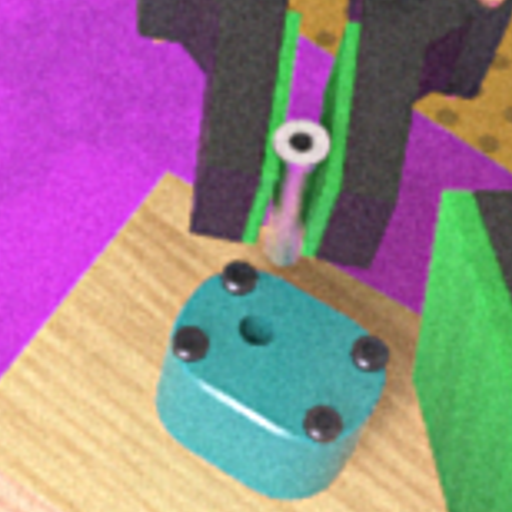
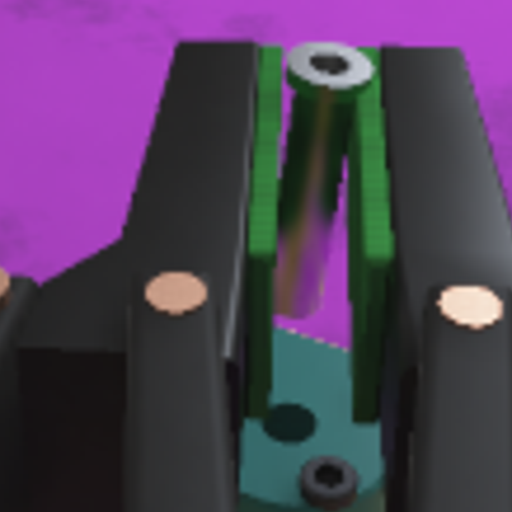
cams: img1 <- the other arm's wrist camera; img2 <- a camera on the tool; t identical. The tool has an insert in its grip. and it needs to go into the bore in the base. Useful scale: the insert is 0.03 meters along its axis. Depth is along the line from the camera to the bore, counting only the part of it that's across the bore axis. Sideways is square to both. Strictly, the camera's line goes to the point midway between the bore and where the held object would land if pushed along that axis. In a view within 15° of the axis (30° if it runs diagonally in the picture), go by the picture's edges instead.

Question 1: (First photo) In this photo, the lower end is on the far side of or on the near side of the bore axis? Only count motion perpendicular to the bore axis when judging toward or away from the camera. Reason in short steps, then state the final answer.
The first photo: lower end at (283, 249), bore at (257, 330)
The second photo: lower end at (292, 299), bore at (289, 423)
Let g be the gap along the axis, d the offset away from the first photo's camera, and s the offset to the right in the first photo
s ≈ -0.2 mm
In the first photo it looks 14.3 mm out along the axis: 0.54 g + 0.84 d = 14.3
In the second photo it looks 13.1 mm out along the axis: 0.7 g - 0.7 d + 0.1 s = 13.1
Solving: g = 21.8 mm, d = 3.0 mm
Answer: far side

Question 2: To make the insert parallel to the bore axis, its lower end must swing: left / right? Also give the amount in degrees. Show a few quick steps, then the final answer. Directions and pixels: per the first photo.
Lower end at (283, 249)
30 mm back along its center line: (301, 142)
If it were straight, that would be at (319, 143)
The difference has a component of 17.3 px left
At about 6.58 px/mm, that's 17.3 / 6.58 = 2.6 mm
Its tail end leans asin(2.6 / 30) = 5° that way, so its lower end points right
Answer: 5 degrees left

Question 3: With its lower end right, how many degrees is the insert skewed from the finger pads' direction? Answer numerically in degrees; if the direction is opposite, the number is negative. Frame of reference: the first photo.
5
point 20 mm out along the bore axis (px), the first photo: (277, 269)
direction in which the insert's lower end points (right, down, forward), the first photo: [0.07, 0.57, 0.82]
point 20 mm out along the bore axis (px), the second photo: (294, 293)
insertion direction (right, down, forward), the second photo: [0.01, 0.86, 0.52]
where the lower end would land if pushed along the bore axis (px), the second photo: (286, 442)
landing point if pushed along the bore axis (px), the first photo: (260, 316)
